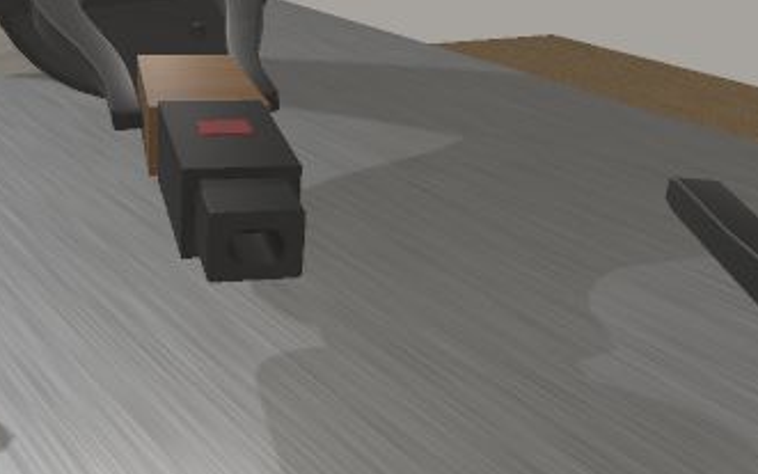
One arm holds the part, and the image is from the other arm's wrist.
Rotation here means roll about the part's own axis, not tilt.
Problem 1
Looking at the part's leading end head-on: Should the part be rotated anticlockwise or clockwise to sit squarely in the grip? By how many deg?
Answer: anticlockwise, 6.2°
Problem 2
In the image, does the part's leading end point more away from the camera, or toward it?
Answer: toward
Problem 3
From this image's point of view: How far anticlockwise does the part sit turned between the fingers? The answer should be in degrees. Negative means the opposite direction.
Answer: -6.2
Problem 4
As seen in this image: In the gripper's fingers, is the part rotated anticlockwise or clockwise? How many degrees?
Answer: clockwise, 6.2°
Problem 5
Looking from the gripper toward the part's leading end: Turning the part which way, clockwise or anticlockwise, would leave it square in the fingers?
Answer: clockwise
